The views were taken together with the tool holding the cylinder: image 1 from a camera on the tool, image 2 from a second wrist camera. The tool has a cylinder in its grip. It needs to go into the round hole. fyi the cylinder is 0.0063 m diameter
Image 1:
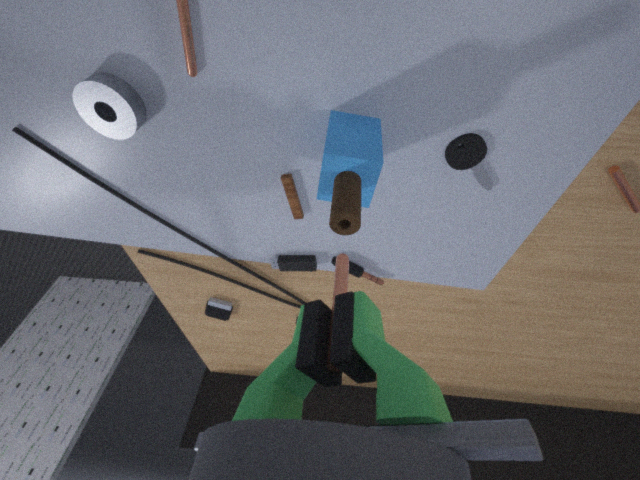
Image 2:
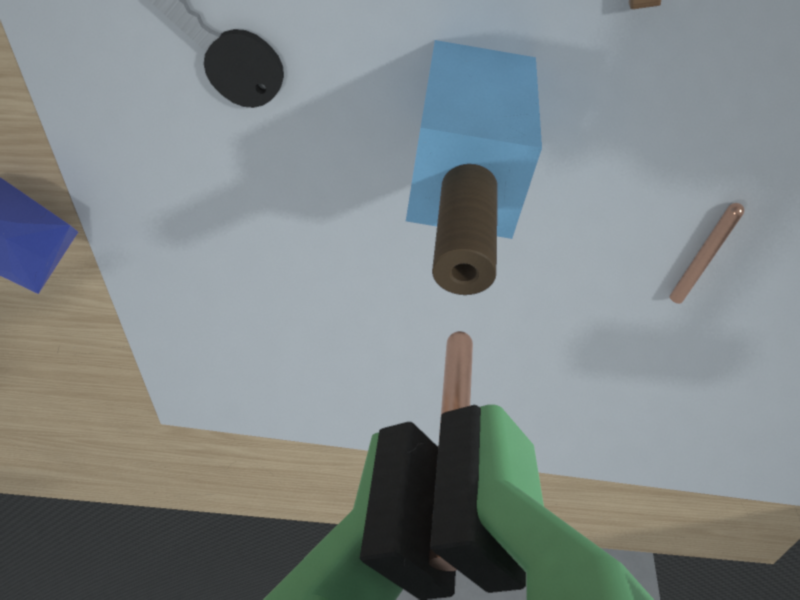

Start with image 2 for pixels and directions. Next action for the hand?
It's lined up and straight, so guide it straight in.
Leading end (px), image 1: (342, 254)
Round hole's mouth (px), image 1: (344, 225)
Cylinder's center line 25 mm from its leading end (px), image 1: (339, 299)
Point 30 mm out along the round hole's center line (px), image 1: (341, 270)
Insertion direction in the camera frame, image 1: [0.10, -0.73, 0.68]
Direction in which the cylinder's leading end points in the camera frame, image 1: [0.10, -0.73, 0.68]
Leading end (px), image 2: (460, 334)
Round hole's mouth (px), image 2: (464, 274)
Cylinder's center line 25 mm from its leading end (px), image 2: (454, 425)
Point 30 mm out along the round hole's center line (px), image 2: (458, 366)
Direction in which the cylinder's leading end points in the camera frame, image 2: [0.10, -0.73, 0.68]
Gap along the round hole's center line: 21 mm
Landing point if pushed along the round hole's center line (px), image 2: (464, 273)
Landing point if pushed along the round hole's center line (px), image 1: (344, 225)
